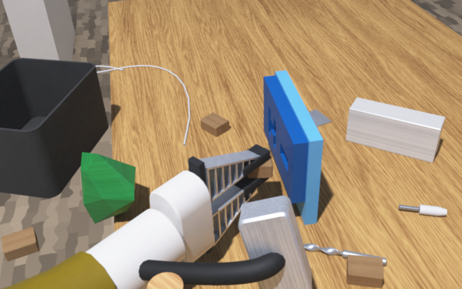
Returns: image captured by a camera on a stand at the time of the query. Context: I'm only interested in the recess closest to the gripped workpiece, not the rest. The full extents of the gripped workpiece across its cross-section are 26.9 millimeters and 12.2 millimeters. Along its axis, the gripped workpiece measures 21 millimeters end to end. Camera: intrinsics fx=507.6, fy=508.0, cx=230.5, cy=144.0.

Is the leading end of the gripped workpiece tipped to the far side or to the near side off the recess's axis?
Near side
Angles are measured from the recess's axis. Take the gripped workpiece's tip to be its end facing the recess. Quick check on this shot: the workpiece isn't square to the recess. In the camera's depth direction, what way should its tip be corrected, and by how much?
Away from the camera, 5°
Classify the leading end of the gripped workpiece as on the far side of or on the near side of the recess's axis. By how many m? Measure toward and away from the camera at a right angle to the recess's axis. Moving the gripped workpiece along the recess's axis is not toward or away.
Hard to tell from this view: somewhere between 0.016 m to the near side and 0.003 m to the far side. A closer look or another angle would help.
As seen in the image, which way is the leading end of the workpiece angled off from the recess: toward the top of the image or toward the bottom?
bottom
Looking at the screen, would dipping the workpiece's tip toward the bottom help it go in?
No
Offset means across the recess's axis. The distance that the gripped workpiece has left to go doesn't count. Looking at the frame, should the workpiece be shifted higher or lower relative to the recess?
Higher
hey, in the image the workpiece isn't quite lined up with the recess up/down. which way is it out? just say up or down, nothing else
down
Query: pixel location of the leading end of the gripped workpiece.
(271, 162)
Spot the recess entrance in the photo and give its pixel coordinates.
(283, 156)
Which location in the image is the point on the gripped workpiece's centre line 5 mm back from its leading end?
(265, 162)
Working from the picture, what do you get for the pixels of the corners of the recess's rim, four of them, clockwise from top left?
(280, 141), (287, 160), (287, 172), (280, 153)
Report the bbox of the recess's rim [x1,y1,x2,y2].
[280, 141, 287, 172]
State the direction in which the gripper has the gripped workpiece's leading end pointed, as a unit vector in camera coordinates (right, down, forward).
[1.00, -0.02, 0.00]
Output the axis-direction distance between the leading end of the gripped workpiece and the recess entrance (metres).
0.012
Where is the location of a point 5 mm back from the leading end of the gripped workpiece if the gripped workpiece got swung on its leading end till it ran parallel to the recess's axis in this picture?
(265, 163)
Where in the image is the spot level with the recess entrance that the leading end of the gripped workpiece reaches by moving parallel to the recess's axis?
(285, 160)
